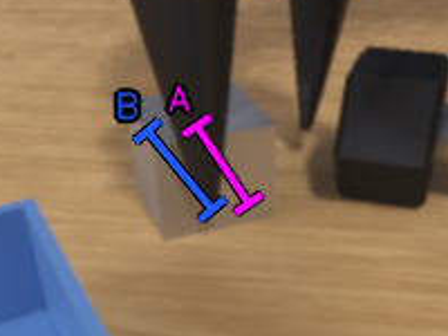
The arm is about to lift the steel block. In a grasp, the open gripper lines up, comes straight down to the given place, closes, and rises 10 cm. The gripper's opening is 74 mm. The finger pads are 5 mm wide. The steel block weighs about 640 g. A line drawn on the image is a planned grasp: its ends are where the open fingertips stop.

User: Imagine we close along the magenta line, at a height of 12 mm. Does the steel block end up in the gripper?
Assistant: Yes.
